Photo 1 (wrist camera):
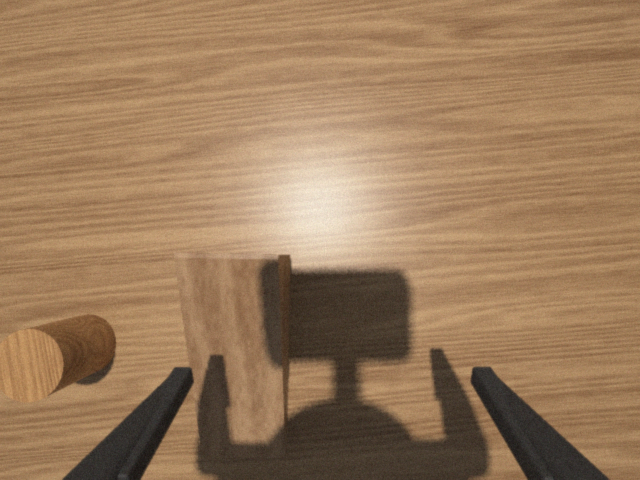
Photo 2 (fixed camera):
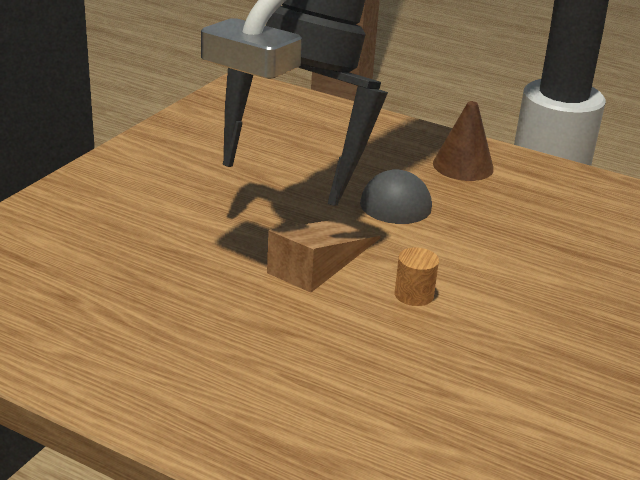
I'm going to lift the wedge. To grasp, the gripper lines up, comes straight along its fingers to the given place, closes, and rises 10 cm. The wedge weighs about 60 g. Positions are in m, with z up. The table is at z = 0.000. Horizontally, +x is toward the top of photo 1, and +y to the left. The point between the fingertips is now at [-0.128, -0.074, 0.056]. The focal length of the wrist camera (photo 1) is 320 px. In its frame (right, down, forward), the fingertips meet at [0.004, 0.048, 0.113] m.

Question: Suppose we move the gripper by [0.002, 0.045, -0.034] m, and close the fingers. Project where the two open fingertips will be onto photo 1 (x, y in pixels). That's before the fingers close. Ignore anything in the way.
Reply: [130, 343] and [339, 342]

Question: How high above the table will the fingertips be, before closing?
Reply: 0.022 m

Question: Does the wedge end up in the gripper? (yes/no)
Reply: yes

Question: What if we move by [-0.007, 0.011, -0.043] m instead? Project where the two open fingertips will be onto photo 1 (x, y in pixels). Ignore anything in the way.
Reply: [207, 357] and [408, 356]

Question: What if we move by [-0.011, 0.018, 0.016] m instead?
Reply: [112, 430] and [432, 432]
